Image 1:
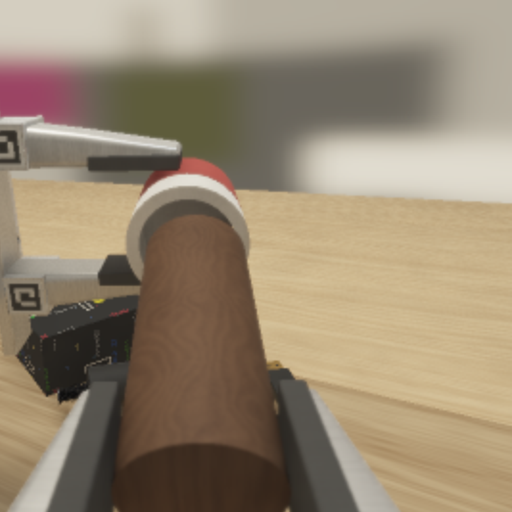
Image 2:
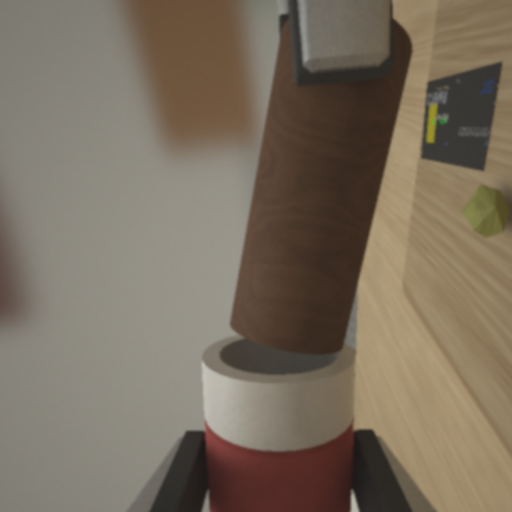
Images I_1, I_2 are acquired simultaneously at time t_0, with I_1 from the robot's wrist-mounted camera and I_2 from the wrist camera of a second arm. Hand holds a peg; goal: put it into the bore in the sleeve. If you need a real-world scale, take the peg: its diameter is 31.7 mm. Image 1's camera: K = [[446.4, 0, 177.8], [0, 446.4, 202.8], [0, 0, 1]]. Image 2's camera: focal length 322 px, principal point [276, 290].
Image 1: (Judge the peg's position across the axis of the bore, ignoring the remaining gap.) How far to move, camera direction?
2 mm toward the camera.
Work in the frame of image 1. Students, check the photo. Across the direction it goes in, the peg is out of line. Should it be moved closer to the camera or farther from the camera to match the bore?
Closer
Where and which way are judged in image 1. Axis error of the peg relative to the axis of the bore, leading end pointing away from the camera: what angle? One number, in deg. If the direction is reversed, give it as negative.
-12
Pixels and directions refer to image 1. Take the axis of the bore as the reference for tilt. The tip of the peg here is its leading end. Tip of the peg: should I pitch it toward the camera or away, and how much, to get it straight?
Away, 12°
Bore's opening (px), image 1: [187, 245]
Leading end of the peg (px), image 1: [195, 257]
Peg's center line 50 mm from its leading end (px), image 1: [198, 392]
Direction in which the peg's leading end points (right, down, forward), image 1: [0.02, -0.48, 0.88]
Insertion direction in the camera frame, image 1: [0.03, -0.30, 0.95]
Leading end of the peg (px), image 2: [286, 332]
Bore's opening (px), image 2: [278, 350]
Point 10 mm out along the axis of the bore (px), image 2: [278, 314]
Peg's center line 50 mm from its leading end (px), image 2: [324, 145]
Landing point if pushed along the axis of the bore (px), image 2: [286, 347]
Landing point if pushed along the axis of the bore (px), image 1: [195, 252]
